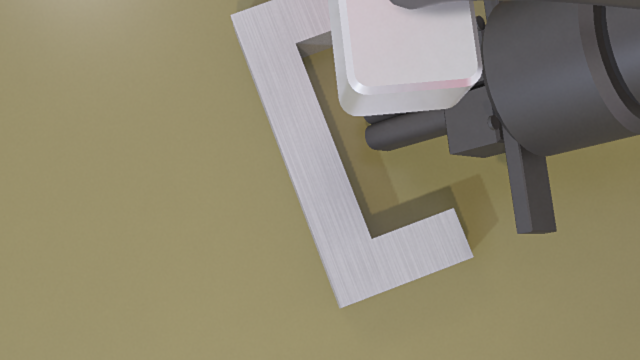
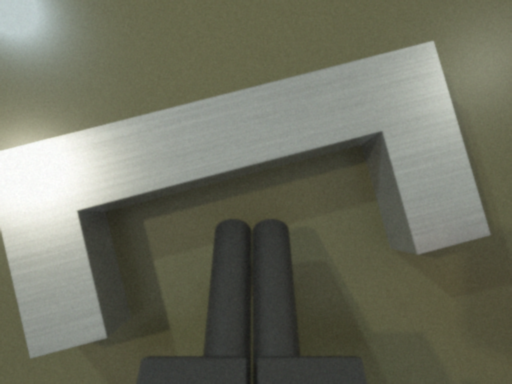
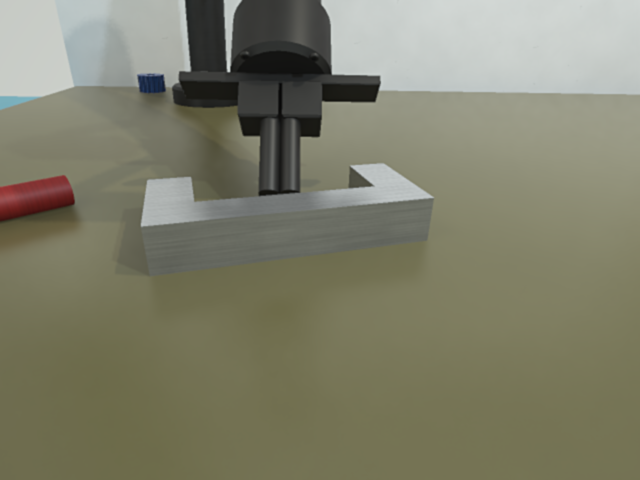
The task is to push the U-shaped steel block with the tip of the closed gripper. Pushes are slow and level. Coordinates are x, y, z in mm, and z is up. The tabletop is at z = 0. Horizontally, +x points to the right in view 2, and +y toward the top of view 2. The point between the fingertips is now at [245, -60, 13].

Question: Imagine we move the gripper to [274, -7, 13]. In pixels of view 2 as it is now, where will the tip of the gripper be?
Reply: [350, 60]

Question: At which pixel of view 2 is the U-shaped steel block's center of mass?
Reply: [232, 172]

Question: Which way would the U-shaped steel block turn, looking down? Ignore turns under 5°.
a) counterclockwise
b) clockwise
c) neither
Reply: a

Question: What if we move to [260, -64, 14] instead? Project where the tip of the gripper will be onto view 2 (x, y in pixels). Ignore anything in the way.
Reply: [304, 258]
